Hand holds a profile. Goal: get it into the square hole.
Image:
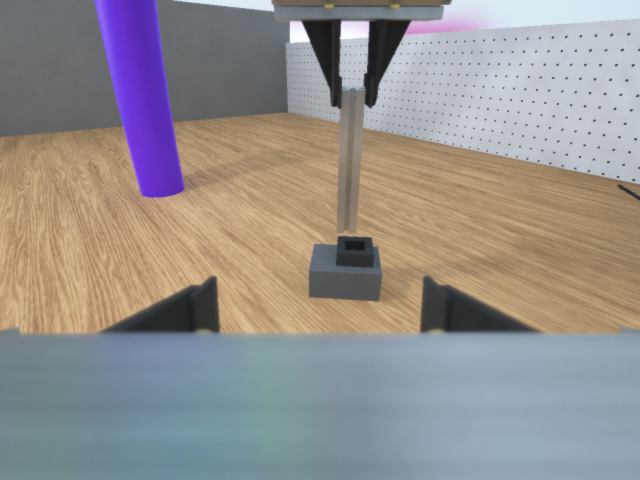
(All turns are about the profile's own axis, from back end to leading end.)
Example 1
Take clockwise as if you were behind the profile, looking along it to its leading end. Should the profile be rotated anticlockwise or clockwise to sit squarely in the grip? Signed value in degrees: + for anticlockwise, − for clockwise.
+9
